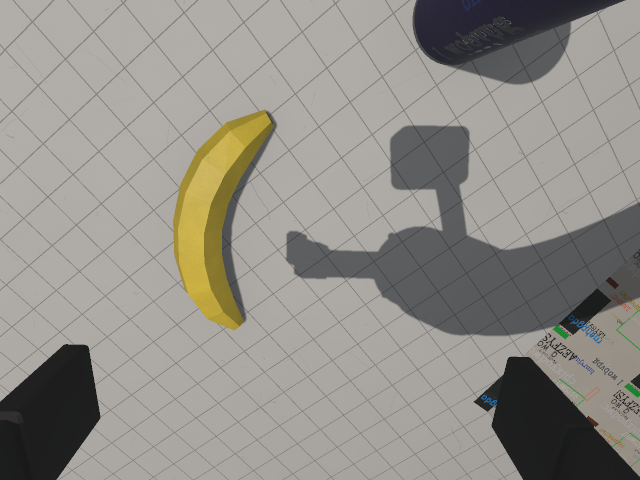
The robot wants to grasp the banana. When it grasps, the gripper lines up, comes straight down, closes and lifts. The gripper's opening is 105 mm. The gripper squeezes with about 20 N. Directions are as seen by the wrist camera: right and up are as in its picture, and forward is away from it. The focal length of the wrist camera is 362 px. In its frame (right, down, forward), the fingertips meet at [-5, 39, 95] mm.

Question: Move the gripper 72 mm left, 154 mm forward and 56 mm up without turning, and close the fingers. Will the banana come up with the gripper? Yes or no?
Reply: Yes

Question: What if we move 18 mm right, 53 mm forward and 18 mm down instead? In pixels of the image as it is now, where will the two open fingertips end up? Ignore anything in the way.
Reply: [223, 375] and [479, 381]
